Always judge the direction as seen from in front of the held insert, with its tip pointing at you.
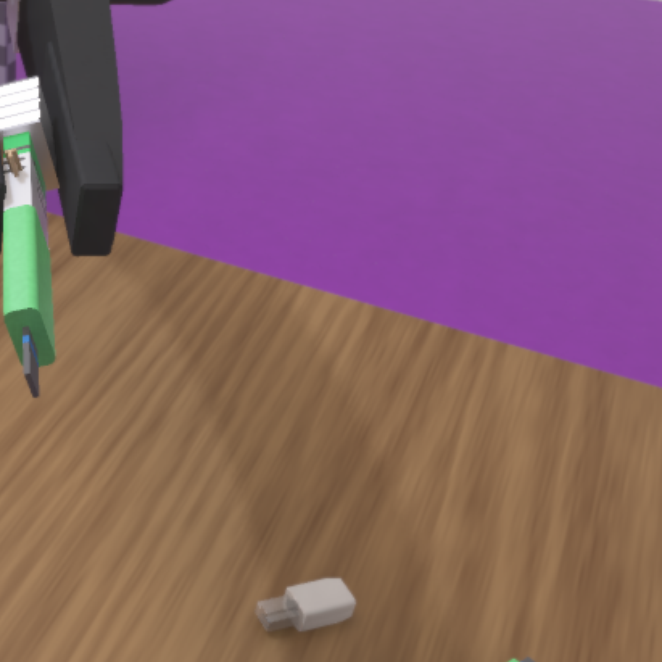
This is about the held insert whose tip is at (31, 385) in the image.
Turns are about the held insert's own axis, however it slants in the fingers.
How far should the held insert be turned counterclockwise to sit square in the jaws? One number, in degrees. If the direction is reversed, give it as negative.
-20
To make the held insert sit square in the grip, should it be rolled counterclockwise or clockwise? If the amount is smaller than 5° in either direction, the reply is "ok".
clockwise
